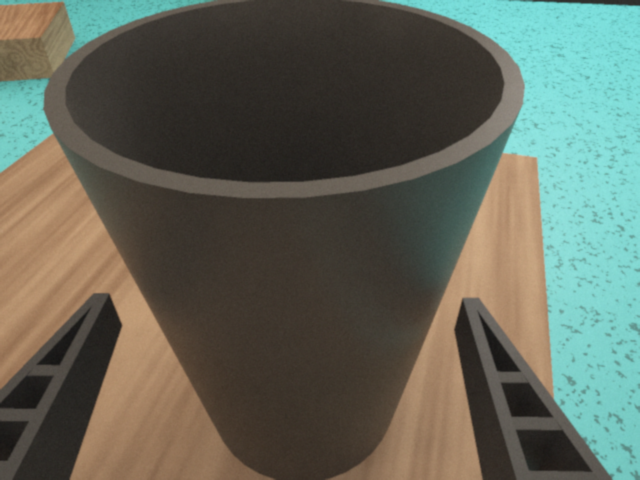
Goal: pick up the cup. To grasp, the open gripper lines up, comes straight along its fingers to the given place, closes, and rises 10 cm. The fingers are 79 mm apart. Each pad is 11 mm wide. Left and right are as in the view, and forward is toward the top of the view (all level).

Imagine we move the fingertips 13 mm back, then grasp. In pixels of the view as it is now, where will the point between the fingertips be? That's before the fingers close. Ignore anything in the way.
[282, 359]

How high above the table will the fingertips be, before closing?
63 mm

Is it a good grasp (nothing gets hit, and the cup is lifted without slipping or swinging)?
No

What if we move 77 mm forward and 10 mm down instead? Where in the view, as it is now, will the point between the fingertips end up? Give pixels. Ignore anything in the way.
[298, 164]

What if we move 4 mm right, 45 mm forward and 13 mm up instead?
[305, 159]

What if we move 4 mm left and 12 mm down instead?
[271, 343]
